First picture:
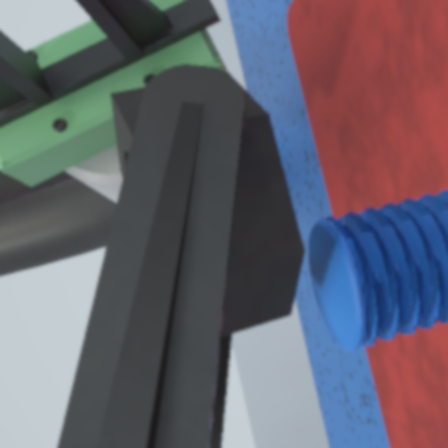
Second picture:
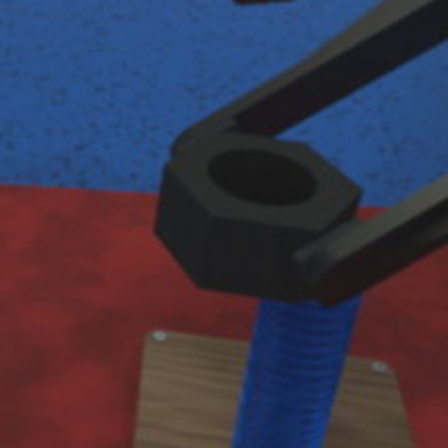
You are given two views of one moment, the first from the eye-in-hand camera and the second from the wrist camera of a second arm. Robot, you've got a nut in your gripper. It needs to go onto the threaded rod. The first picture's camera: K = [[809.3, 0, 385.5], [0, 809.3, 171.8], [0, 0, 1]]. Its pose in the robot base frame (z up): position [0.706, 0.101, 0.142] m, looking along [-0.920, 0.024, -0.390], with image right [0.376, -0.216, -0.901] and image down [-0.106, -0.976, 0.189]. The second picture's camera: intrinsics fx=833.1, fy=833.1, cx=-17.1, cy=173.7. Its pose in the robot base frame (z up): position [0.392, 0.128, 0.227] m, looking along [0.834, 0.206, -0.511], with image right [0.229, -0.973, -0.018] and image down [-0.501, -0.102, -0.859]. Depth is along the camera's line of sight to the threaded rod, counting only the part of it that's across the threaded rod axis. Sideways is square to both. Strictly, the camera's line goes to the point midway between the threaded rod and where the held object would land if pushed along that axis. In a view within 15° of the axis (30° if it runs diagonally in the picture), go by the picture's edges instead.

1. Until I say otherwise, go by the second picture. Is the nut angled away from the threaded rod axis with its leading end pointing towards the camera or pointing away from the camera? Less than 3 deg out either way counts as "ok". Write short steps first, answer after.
If it were straight, the nut would be seen about 56° from end-on
It's seen about 55° from end-on
Its back end leans 56 - 55 = 1° towards the camera, so its leading end points away from the camera
Answer: ok
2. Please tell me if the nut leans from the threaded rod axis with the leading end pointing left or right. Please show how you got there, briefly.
Leading end at [245, 247]
20 mm back along its center line: [261, 177]
If it were straight, that would be at [257, 176]
The difference has a component of 4.0 px right
At about 4.57 px/mm, that's 4.0 / 4.57 = 0.9 mm
Its back end leans asin(0.9 / 20) = 3° that way, so its leading end points left
Answer: Left
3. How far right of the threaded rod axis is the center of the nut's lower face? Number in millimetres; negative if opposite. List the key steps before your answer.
Leading end at [245, 247], threaded rod at [317, 264]
Gap along the axis ≈ 7.0 mm
Pushed straight on, it lands at [241, 270]
Its miss has a component of 73.2 px left
Scale that way ≈ 4.31 px/mm
Offset = 73.2 / 4.31 = 17.0 mm
Answer: -17.0
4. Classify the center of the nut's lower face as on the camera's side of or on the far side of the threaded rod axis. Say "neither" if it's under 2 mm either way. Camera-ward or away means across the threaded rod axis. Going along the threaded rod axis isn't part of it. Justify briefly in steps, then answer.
The second picture: leading end at [245, 247], threaded rod at [317, 264]
The first picture: leading end at [260, 192], threaded rod at [330, 286]
Let g be the gap along the axis, d the offset away from the second picture's camera, and s the offset to the right in the second picture
s ≈ -17.0 mm
In the second picture it looks 0.1 mm out along the axis: 0.83 g + 0.56 d + 0.03 s = 0.1
In the first picture it looks 7.9 mm out along the axis: 0.95 g - 0.29 d + 0.08 s = 7.9
Solving: g = 6.9 mm, d = -9.2 mm
Answer: Camera's side
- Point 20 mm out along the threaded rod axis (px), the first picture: [216, 316]
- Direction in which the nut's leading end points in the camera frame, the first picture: [0.90, -0.23, 0.38]
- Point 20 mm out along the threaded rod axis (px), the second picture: [332, 196]
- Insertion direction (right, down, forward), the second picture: [0.02, 0.86, 0.51]
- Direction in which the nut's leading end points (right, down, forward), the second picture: [-0.02, 0.85, 0.53]
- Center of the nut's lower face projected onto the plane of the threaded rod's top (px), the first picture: [298, 185]
